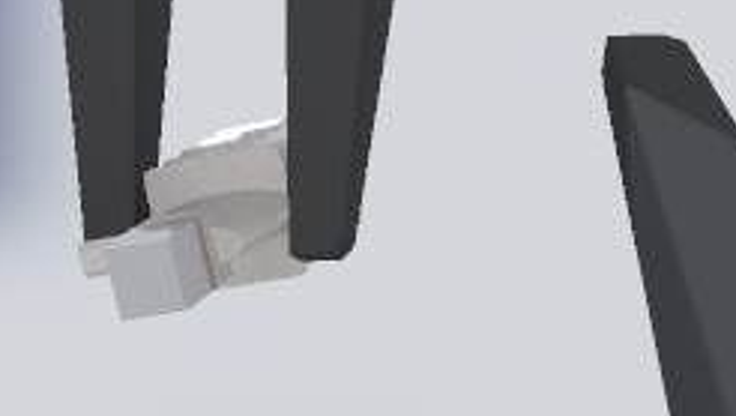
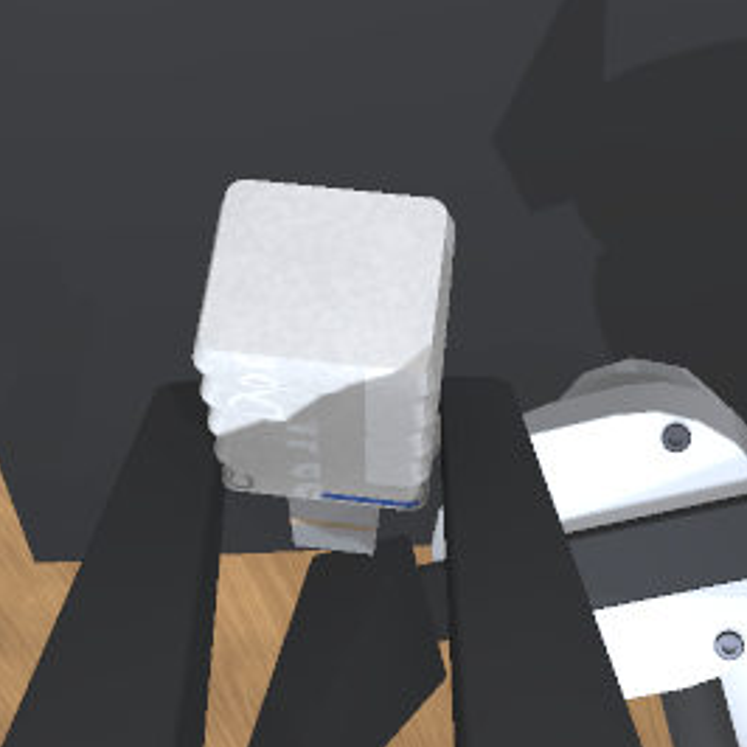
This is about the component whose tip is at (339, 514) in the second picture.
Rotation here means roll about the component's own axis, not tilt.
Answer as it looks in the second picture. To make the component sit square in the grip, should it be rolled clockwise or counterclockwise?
counterclockwise
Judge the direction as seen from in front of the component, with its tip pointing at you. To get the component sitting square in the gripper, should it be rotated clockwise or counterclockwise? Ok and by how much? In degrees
clockwise, 7°
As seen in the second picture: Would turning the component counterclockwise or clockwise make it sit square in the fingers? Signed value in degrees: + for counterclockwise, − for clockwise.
7
